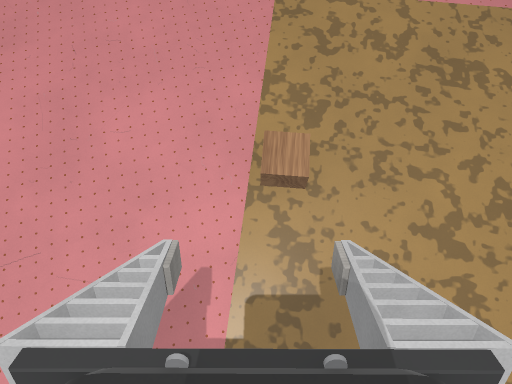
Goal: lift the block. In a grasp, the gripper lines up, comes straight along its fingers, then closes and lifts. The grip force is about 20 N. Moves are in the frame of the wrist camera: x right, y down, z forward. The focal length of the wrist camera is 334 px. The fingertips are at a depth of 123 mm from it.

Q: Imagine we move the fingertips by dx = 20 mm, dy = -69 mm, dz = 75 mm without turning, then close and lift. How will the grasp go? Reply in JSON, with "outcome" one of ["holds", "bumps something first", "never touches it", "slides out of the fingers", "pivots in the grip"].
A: {"outcome": "never touches it"}

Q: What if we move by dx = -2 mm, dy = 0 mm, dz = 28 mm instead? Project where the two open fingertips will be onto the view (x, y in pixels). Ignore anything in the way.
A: [189, 242] and [313, 242]

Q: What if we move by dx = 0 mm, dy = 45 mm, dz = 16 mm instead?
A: [189, 354] and [323, 354]

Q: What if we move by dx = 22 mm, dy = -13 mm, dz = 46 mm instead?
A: [243, 210] and [354, 211]
